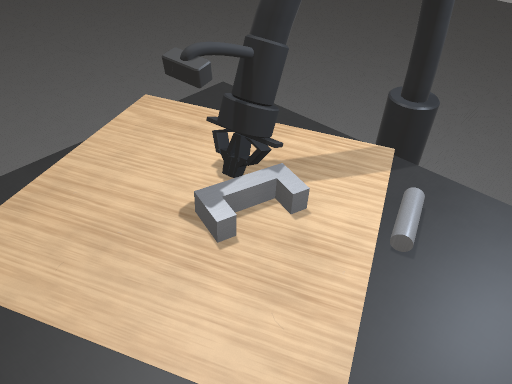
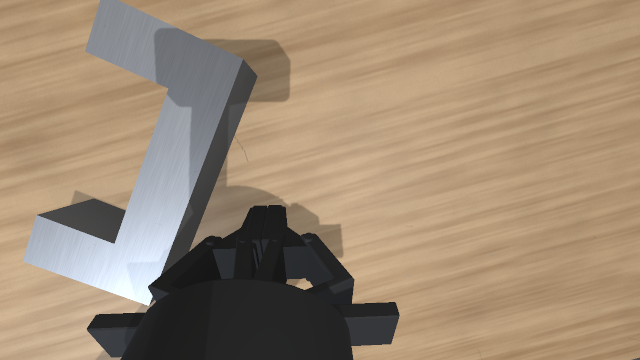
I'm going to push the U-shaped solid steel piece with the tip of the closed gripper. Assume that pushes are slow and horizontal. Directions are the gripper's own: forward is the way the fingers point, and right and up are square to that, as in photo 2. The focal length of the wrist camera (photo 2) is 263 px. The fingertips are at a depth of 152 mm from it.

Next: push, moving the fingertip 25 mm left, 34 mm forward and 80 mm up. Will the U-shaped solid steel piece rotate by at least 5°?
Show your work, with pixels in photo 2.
The push goes from (270, 222) to (213, 64).
In photo 2, it goes mostly up.
The center of mass is at (163, 166). Projected to the push's height, it's at (172, 164).
The push's line passes right of the center of mass.
Pushing up, right of the center of mass, turns it counterclockwise.
Answer: Yes
